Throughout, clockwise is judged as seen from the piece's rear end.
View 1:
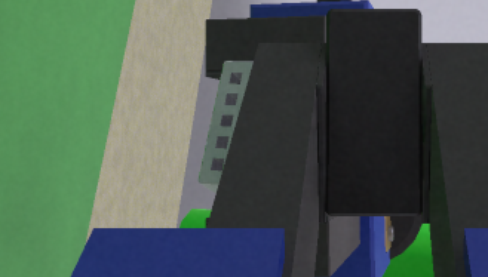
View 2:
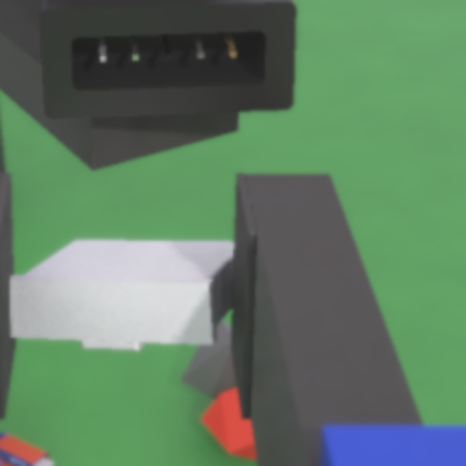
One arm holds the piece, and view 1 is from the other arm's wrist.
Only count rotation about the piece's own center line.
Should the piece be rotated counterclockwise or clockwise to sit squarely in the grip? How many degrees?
clockwise, 4°
